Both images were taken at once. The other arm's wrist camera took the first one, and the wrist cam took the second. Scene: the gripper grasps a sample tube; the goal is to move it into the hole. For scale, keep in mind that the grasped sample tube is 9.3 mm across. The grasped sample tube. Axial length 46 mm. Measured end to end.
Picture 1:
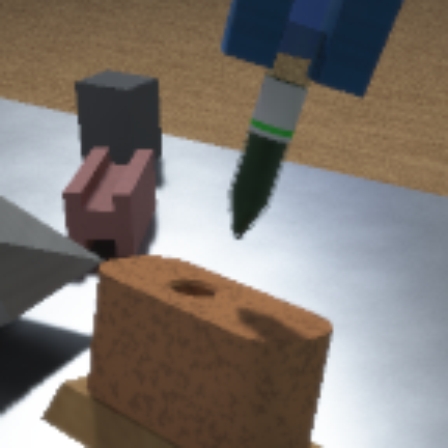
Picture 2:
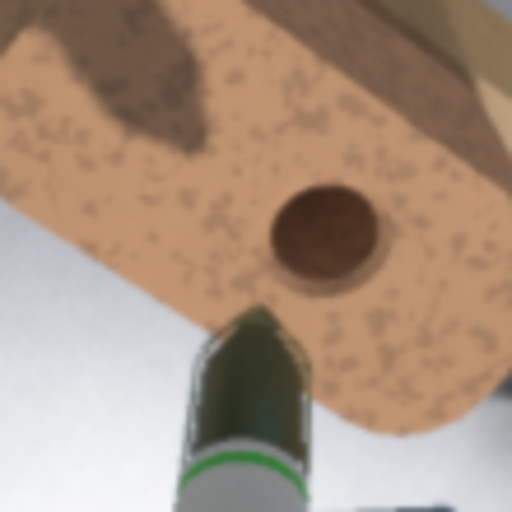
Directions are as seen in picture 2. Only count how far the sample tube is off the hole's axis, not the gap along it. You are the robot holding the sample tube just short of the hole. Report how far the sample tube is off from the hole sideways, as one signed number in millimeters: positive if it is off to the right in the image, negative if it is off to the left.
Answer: -7.3 mm

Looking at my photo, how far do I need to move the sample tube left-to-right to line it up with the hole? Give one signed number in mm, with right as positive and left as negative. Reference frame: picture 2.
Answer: +7.3 mm

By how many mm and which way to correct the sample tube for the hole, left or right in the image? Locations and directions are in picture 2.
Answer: 7.3 mm right

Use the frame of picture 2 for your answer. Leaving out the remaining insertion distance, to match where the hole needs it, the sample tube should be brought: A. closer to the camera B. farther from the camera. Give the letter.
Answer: B

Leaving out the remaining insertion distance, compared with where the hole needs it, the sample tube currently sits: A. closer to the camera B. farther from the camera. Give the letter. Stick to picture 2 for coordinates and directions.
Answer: A

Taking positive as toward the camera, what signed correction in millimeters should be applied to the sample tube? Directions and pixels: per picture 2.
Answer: -2.1 mm

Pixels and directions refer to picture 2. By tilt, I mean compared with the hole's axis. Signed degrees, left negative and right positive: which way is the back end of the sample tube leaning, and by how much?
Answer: -9°

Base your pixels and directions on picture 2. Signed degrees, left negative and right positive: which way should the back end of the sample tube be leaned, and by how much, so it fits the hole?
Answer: +9°

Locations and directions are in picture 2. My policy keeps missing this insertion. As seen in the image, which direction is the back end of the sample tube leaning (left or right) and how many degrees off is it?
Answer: Left, 9 degrees
